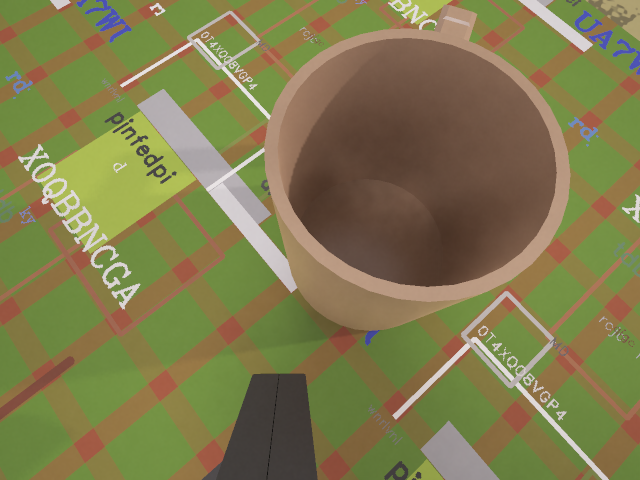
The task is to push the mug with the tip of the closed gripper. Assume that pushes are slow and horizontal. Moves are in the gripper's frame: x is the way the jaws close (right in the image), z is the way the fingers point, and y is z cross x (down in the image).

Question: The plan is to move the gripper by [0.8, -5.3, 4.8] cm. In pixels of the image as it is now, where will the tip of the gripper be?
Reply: [307, 175]

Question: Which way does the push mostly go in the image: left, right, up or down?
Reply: up

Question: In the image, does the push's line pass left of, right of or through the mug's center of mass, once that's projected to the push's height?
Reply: Left of it

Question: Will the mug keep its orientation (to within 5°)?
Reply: No.
